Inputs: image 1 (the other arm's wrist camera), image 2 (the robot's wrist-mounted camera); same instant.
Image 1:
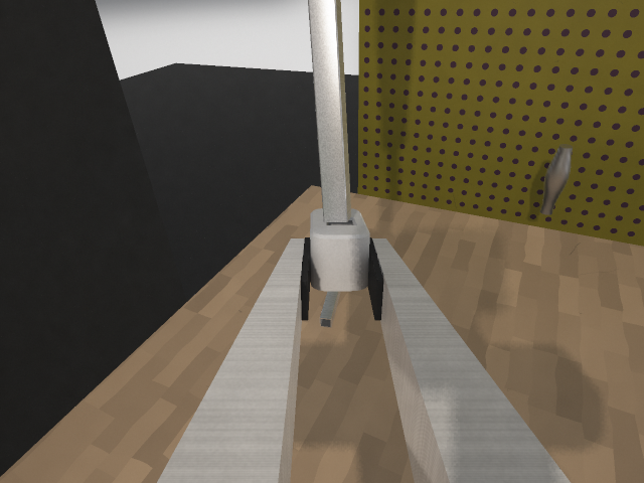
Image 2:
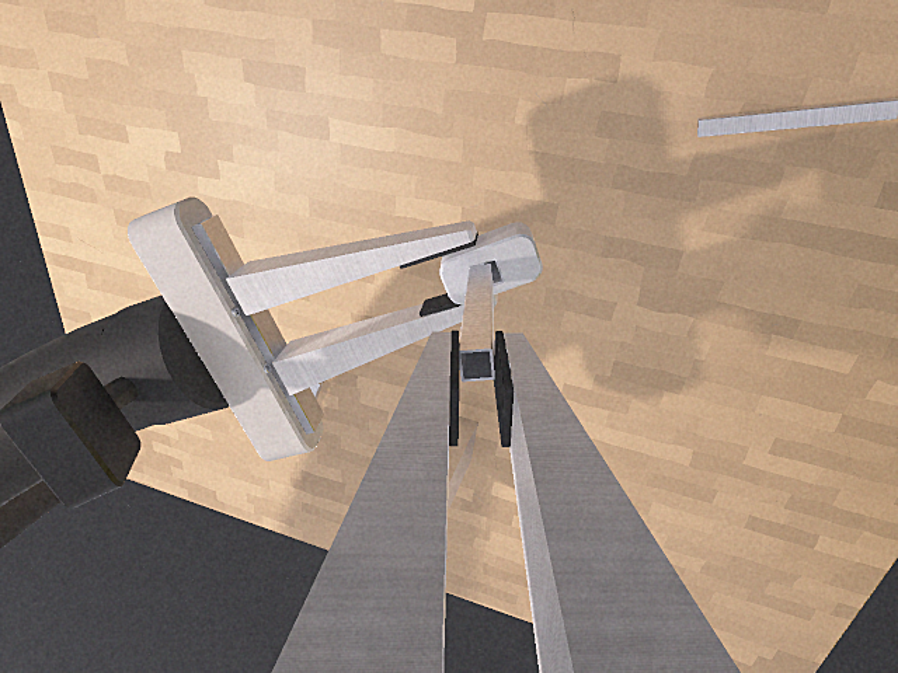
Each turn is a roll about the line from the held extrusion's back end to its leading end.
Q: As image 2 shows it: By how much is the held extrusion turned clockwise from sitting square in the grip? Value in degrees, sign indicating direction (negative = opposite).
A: -7
